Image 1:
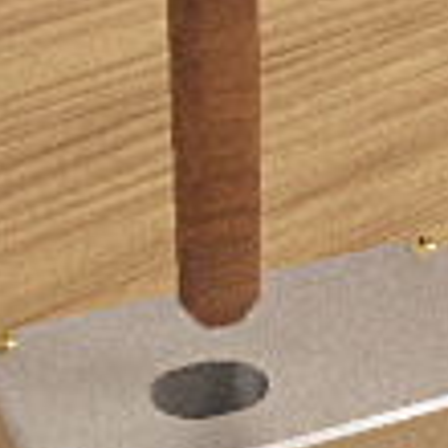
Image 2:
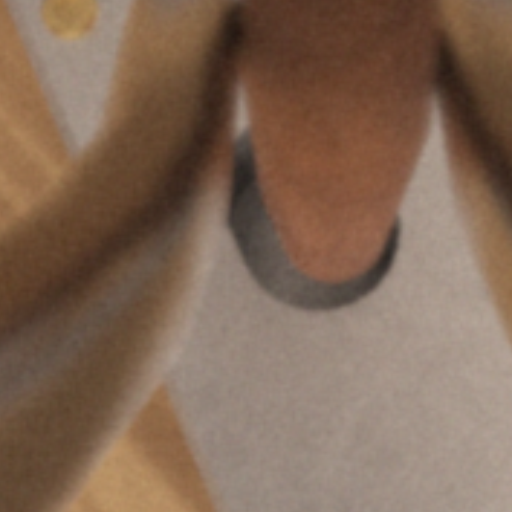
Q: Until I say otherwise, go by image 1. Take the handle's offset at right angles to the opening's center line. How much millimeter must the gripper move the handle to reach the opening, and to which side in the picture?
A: 2.0 mm to the left

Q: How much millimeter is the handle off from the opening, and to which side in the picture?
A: 2.0 mm to the right

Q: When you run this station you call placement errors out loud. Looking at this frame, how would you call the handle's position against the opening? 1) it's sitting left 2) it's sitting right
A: 2

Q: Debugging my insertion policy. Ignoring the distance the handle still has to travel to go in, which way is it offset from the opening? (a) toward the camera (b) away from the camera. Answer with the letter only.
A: b

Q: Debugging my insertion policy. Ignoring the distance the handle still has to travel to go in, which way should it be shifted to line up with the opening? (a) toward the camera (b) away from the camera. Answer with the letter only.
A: a

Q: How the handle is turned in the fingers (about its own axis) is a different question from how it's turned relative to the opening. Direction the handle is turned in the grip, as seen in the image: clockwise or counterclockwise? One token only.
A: counterclockwise
